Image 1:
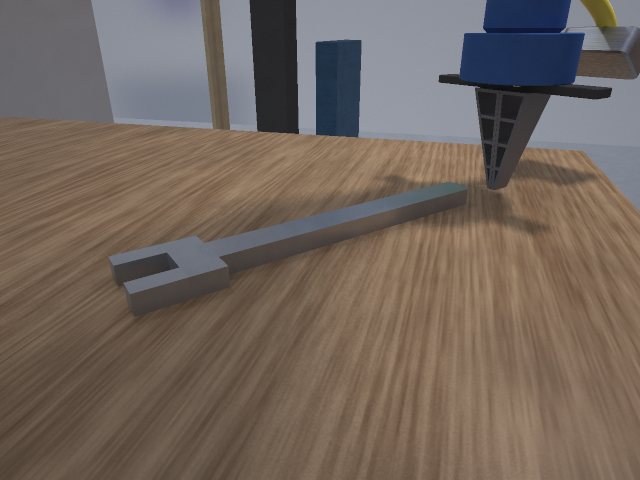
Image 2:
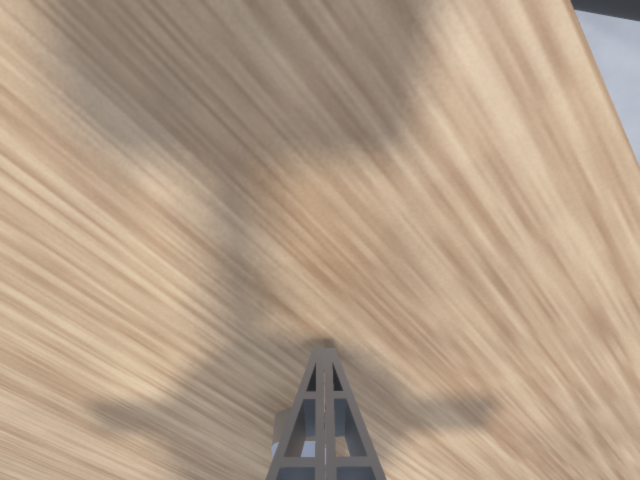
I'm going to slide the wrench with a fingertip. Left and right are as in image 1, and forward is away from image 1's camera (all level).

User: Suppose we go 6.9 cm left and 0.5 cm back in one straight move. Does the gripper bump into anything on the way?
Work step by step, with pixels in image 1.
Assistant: Path of the gripper's tip: (496, 187) to (410, 189)
Height above the table: 0.6 cm to 0.6 cm
After 2.9 cm, a finger hits the wrench at (456, 183).
Answer: Yes.
